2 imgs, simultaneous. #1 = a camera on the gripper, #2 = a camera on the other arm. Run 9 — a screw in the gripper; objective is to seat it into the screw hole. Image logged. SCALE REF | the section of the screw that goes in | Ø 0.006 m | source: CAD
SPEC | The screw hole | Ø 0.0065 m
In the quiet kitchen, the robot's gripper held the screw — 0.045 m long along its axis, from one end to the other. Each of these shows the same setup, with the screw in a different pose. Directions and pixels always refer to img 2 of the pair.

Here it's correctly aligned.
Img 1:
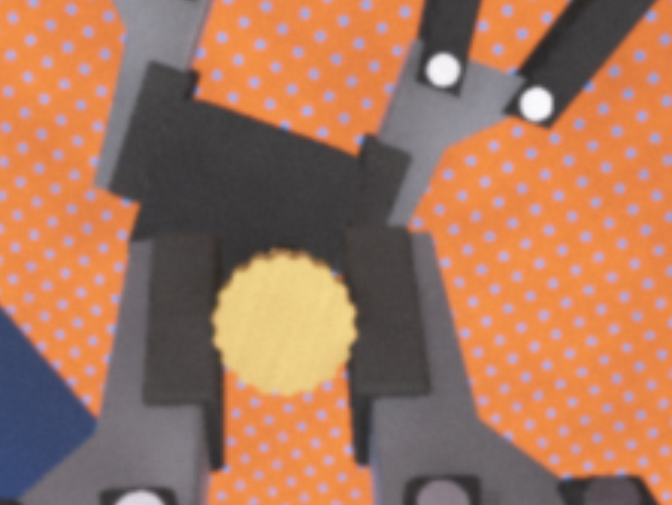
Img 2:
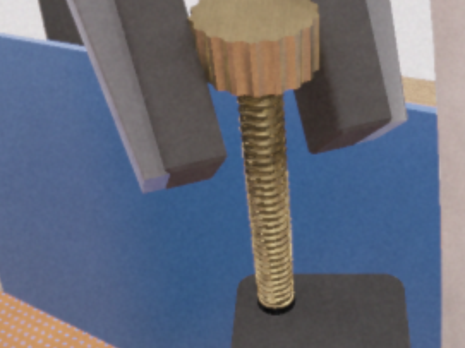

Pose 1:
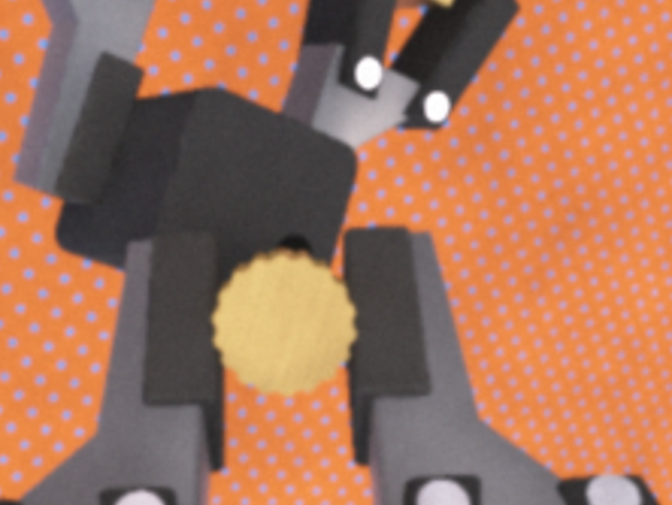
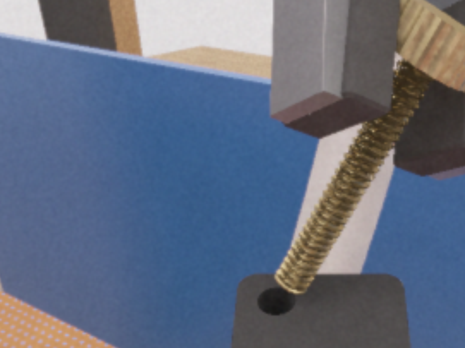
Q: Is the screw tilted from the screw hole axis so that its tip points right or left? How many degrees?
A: left, 30°

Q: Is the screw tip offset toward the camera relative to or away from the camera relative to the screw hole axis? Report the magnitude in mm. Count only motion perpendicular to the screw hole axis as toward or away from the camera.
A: away, 2 mm

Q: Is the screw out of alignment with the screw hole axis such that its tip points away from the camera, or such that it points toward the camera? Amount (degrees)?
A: toward, 12°

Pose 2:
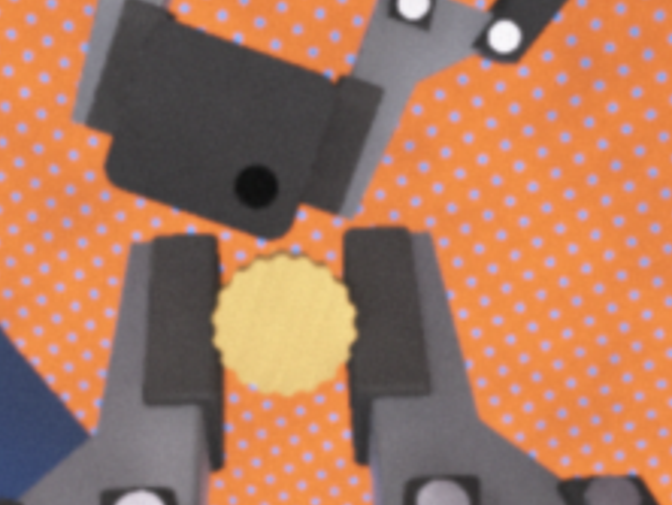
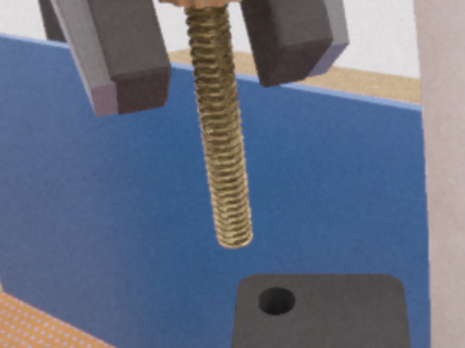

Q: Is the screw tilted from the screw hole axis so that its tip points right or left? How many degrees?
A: 0°

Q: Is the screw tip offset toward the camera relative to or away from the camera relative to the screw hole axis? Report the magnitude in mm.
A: away, 10 mm

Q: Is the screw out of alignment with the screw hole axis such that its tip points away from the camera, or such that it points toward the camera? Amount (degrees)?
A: toward, 2°

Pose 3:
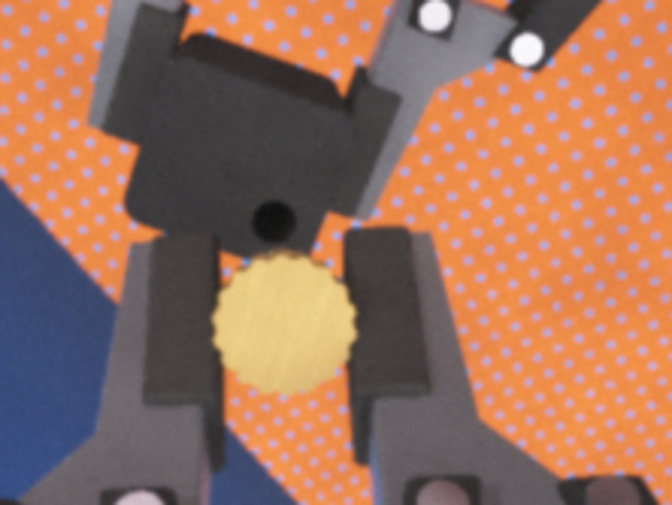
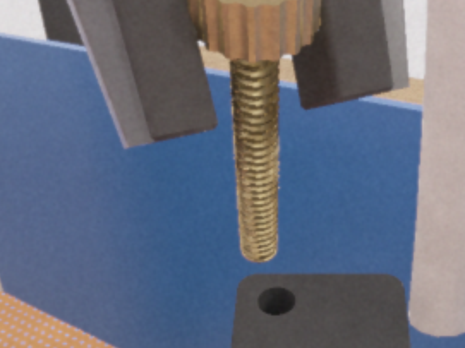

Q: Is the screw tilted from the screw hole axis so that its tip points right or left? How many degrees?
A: left, 3°

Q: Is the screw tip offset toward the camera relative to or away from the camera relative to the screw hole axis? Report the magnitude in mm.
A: away, 4 mm

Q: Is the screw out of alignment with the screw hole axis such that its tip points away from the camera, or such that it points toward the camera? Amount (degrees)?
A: away, 10°

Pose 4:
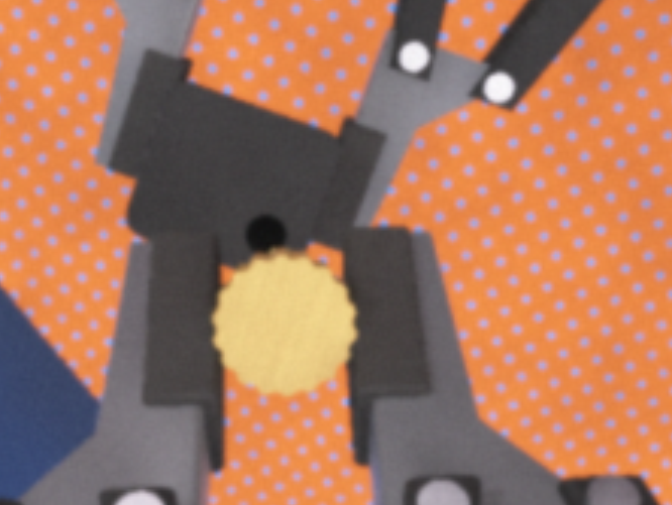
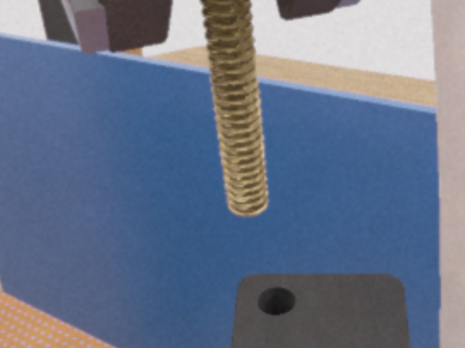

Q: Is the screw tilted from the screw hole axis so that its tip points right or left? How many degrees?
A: 0°

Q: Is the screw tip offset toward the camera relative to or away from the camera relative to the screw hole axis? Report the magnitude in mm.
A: away, 2 mm

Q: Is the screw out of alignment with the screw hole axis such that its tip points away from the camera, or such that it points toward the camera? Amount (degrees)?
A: 0°

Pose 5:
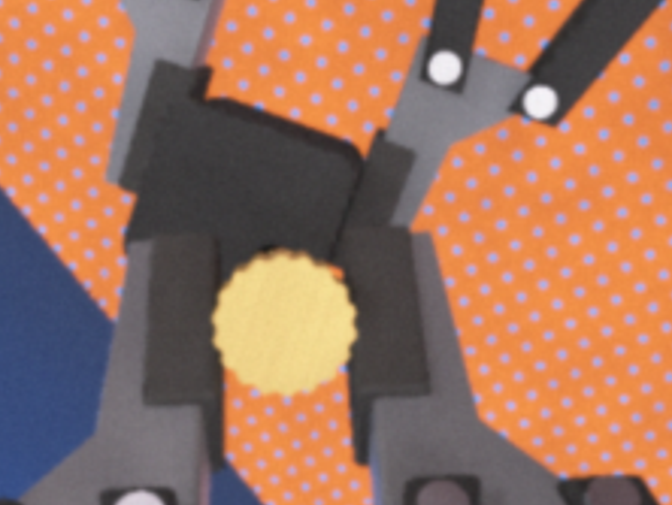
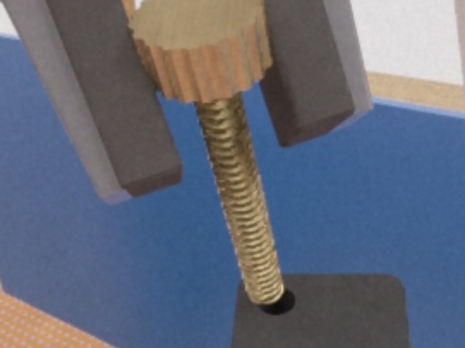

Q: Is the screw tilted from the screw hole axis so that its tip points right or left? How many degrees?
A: right, 6°

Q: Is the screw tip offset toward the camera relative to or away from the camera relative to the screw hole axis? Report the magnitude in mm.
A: toward, 1 mm

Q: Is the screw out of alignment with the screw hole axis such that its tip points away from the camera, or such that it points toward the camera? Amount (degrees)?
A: away, 3°
